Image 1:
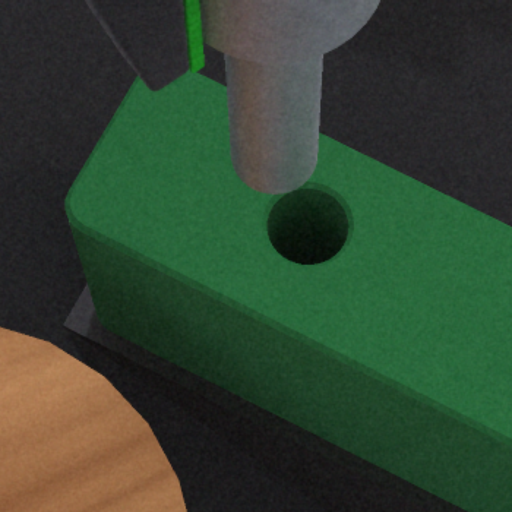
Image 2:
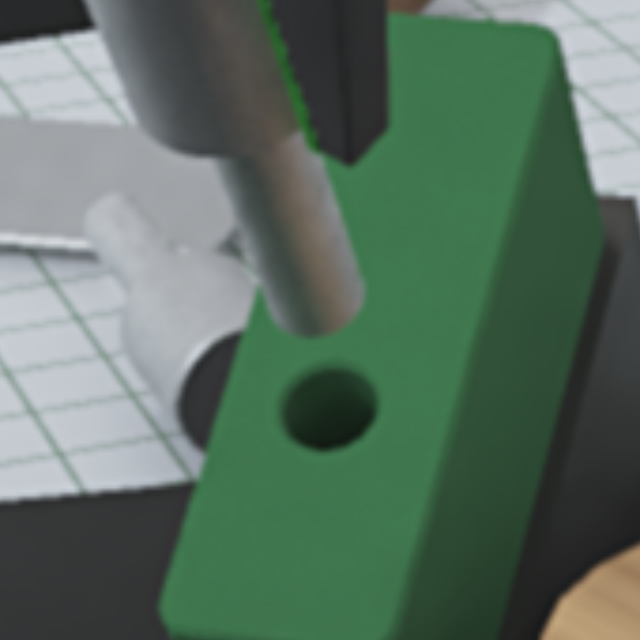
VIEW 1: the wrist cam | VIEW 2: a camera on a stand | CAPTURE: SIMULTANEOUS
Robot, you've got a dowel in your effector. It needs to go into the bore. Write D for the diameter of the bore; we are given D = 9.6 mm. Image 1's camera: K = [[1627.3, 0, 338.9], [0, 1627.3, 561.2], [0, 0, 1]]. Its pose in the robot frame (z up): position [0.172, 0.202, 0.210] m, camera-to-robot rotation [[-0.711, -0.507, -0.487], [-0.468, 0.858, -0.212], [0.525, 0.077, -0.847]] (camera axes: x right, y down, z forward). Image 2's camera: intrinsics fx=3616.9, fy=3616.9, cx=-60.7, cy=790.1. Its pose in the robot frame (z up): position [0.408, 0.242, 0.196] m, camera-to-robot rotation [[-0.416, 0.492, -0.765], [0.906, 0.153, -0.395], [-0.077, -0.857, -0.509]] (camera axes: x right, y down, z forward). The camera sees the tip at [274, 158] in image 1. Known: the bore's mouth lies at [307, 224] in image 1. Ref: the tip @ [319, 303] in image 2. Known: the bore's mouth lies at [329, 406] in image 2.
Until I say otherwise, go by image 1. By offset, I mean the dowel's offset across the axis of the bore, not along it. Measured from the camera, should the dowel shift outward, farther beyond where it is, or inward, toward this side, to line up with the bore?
Outward

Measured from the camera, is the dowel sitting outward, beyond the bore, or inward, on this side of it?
Inward
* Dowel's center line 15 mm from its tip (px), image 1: [274, 86]
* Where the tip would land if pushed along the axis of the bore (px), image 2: [364, 430]
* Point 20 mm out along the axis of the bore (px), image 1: [311, 145]
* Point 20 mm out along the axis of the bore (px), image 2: [287, 293]

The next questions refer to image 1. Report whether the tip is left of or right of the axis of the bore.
Left

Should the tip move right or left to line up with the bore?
Right
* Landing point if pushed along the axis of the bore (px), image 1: [274, 245]
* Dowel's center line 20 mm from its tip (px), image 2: [273, 177]

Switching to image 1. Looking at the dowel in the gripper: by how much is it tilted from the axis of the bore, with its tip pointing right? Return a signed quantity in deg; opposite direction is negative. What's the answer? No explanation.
0.0

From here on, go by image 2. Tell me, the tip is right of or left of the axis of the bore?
Right
